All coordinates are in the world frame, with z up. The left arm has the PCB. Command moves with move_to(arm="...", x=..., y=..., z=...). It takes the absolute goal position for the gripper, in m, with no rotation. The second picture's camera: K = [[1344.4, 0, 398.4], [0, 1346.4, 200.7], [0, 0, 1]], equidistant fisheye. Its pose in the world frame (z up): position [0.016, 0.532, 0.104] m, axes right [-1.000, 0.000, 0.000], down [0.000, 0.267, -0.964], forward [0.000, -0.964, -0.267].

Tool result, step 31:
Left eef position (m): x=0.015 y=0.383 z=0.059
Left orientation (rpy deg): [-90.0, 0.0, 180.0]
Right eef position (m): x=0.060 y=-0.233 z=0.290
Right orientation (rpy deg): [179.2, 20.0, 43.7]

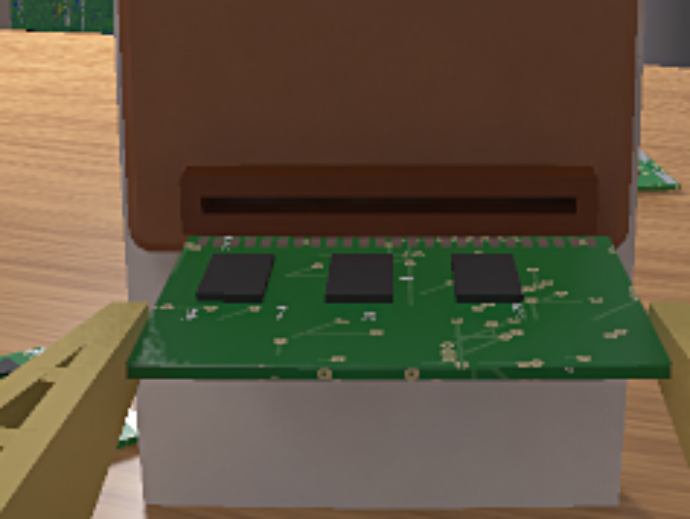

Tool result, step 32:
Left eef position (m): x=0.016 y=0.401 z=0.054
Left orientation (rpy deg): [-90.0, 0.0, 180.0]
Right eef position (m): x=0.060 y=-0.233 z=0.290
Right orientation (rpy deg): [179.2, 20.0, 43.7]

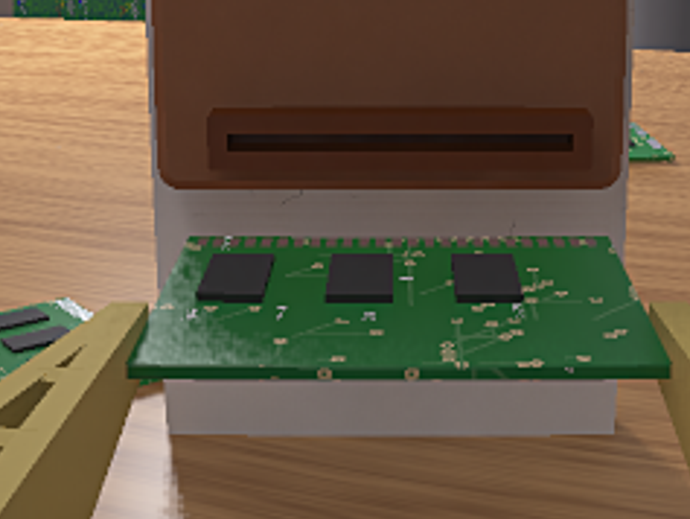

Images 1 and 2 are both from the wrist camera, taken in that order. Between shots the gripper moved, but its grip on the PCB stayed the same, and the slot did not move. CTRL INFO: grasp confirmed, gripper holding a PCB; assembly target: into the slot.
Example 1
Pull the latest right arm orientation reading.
[179.2, 20.0, 43.7]
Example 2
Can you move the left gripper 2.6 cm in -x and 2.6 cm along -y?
move_to(arm="left", x=-0.010, y=0.375, z=0.054)
